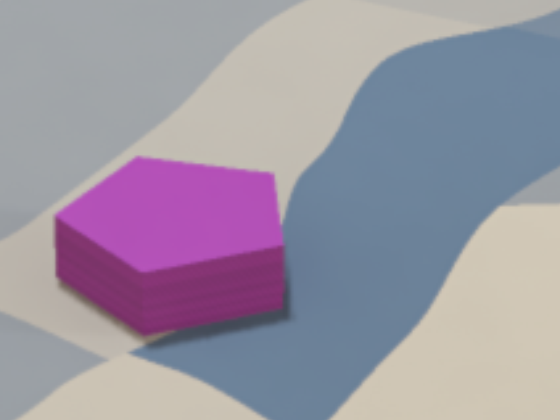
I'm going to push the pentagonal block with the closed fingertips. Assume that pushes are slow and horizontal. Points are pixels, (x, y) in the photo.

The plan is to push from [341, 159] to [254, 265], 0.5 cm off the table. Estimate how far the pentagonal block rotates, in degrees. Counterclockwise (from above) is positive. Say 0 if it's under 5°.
-38
